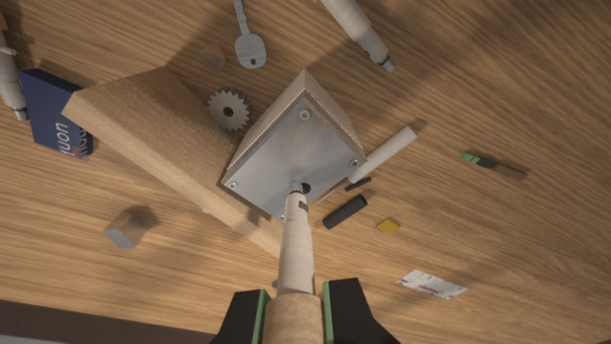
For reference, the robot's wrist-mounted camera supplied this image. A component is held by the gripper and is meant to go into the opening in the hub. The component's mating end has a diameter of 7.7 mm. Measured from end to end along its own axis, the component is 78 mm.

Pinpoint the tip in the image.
(296, 187)

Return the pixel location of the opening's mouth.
(303, 188)

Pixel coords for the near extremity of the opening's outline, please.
(304, 183)

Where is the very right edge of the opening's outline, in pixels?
(311, 189)

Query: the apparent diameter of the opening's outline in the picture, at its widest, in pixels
15

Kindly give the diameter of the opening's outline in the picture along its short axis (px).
11

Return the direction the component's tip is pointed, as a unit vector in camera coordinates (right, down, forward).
[-0.04, -0.56, 0.83]

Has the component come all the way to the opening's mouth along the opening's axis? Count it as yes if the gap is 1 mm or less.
yes

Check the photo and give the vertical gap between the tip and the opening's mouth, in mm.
0.3

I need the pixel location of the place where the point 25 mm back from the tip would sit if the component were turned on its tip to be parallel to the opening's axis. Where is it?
(294, 219)

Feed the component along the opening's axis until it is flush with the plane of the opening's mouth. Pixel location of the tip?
(296, 186)

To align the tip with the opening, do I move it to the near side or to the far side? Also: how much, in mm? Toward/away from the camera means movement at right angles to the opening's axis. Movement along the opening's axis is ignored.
1.4 mm to the far side

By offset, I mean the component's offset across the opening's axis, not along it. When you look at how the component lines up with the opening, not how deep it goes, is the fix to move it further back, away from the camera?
Yes

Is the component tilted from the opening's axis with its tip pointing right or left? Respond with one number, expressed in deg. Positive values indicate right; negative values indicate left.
-2

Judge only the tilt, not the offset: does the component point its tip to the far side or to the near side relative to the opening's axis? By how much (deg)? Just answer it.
1° to the far side

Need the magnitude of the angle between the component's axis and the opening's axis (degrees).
2
